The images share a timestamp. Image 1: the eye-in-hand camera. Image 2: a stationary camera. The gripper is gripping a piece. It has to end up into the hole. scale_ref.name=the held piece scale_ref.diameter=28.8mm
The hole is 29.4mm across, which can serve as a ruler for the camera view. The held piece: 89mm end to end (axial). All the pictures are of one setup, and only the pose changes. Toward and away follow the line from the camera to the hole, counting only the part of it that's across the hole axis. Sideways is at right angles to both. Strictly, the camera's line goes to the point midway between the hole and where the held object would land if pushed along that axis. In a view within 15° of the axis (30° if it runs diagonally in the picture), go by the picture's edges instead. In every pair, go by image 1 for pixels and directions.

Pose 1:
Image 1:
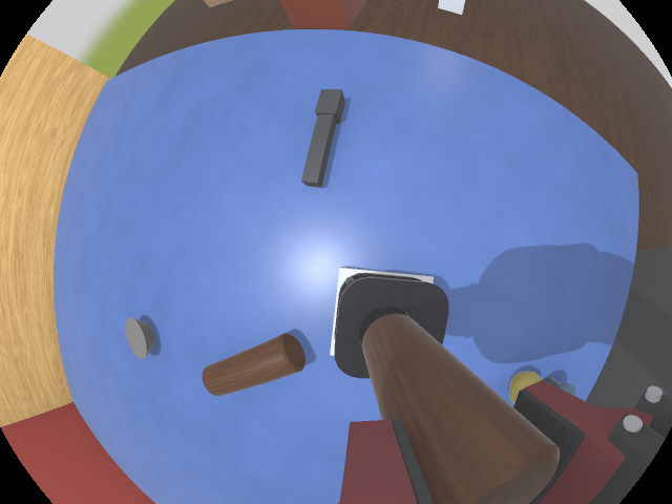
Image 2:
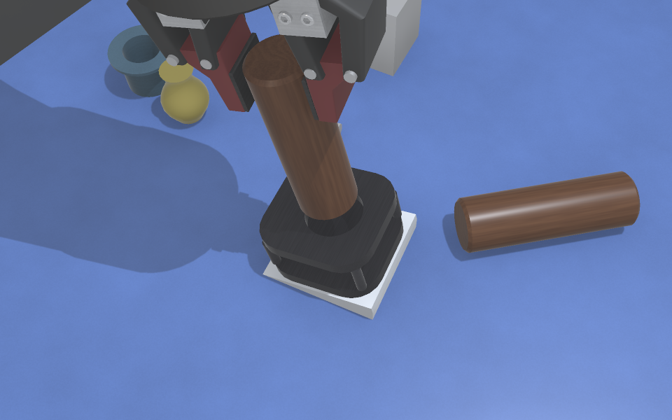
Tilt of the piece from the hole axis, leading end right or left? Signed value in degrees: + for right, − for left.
0
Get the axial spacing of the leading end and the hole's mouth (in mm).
12 mm

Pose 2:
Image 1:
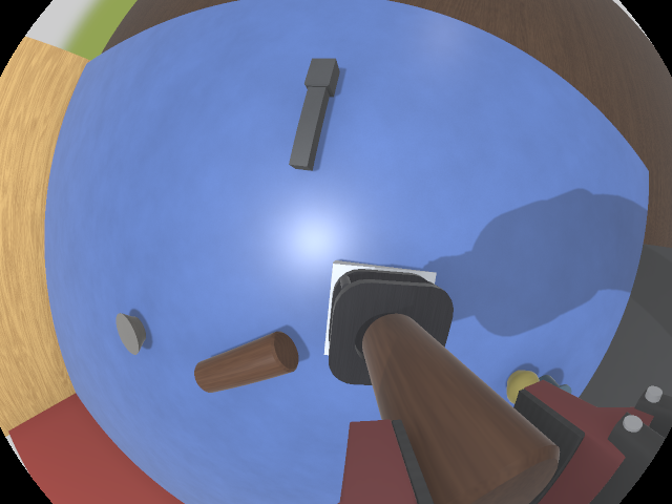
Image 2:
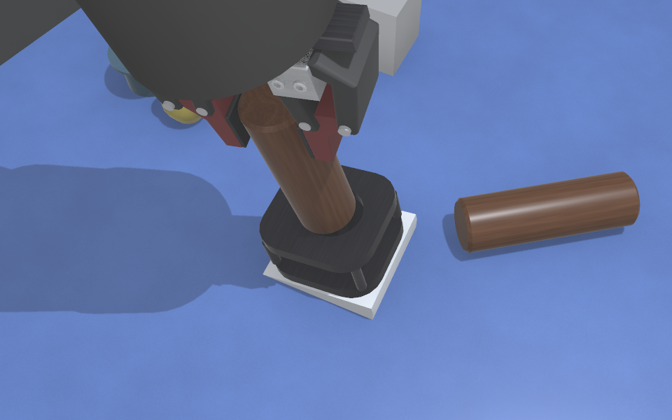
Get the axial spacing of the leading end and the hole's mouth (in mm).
2 mm

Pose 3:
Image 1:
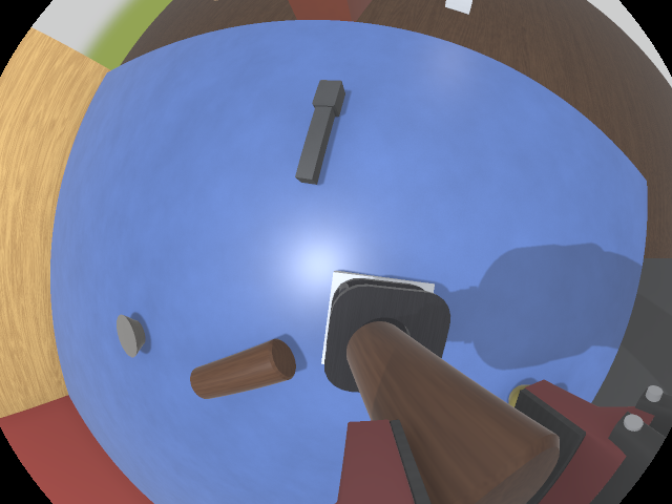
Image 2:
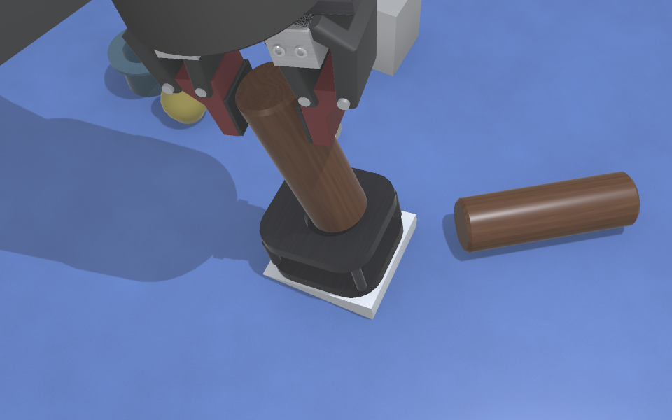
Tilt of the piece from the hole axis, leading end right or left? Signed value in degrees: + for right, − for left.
-7
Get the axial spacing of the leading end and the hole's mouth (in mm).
2 mm
